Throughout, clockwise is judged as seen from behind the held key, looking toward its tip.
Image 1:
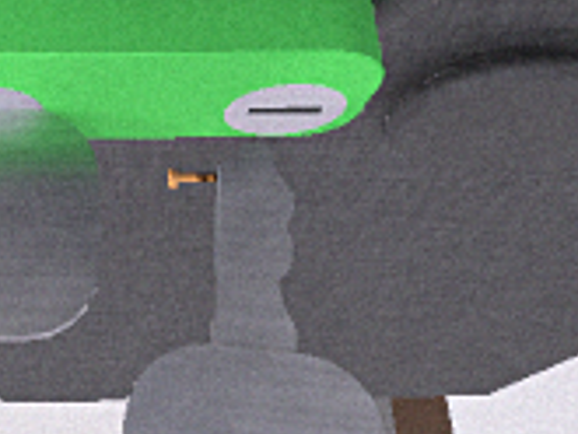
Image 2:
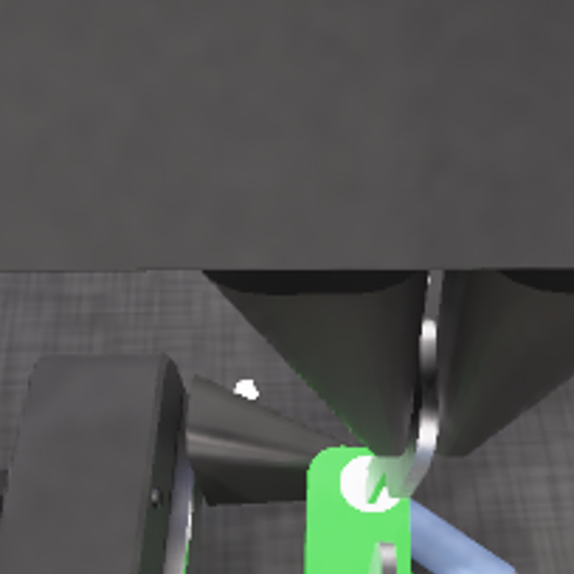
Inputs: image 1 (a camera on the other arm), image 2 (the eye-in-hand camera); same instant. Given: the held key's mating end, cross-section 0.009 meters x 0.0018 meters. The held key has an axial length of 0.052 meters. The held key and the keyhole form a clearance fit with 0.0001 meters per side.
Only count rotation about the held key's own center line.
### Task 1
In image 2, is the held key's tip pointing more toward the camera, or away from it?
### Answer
Away
